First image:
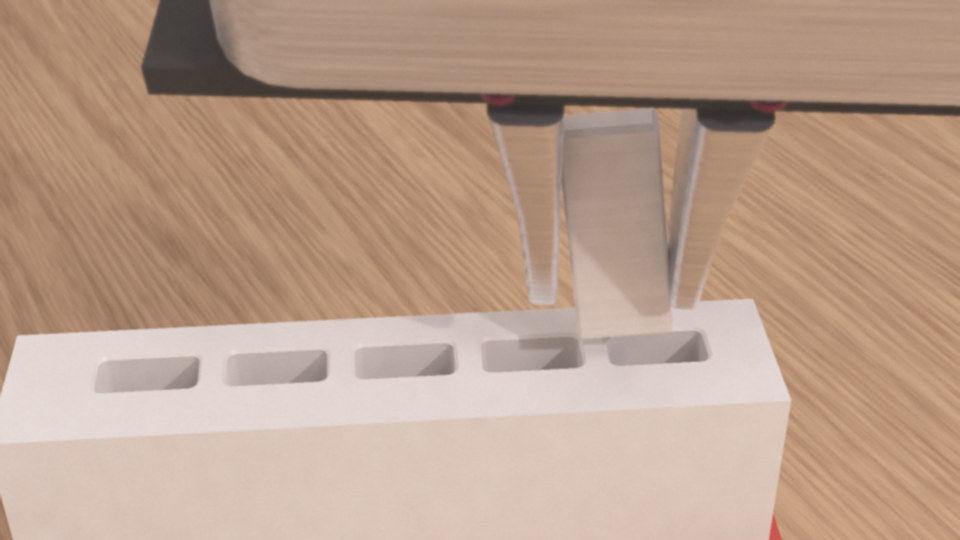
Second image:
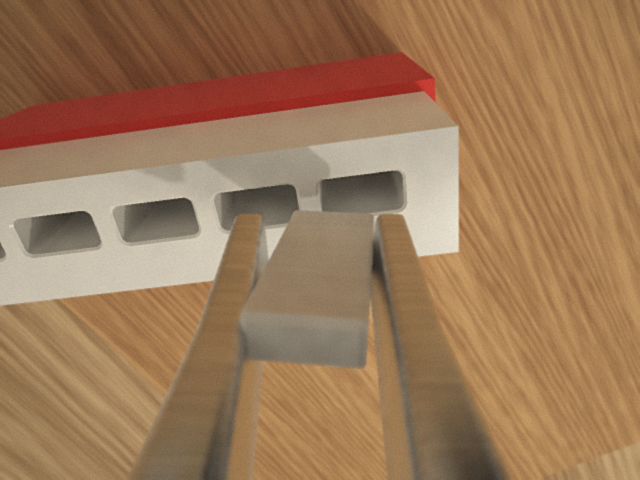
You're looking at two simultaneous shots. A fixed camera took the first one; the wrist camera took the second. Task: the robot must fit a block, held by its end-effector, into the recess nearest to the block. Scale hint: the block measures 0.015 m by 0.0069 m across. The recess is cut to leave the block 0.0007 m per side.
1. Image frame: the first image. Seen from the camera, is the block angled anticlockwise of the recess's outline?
No
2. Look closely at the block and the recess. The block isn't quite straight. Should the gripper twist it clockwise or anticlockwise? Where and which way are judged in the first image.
anticlockwise
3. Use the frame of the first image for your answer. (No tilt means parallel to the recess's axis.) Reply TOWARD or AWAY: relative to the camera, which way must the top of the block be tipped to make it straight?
TOWARD
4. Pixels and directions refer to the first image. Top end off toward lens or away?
away
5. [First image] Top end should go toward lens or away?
toward
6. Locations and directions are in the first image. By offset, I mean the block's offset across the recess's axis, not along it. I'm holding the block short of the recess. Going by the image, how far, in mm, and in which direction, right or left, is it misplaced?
5.2 mm, left
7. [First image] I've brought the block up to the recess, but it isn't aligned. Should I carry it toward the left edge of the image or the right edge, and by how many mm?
The right edge, 5.2 mm
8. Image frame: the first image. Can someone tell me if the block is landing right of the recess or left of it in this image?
It's landing left of it.
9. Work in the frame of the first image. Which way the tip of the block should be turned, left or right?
It should be turned to the left.
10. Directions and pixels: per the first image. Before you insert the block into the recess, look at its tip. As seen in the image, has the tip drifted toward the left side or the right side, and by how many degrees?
The right side, 8 degrees
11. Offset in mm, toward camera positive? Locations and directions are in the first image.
4.1 mm
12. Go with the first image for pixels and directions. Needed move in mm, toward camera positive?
-4.1 mm
